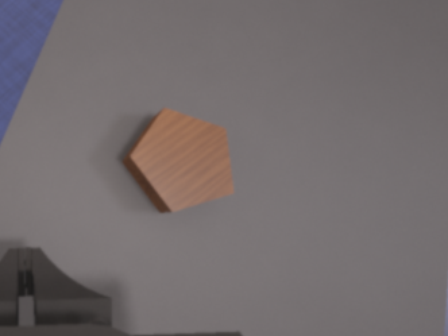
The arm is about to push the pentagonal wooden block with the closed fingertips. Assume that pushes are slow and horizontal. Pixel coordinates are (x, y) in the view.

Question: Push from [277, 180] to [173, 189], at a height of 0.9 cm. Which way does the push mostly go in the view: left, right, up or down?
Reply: left

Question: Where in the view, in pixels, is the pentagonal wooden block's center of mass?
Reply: [178, 161]

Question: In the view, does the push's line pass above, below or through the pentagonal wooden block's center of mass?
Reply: Below it

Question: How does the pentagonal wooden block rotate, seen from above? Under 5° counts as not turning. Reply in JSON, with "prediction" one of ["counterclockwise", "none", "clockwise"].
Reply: {"prediction": "clockwise"}
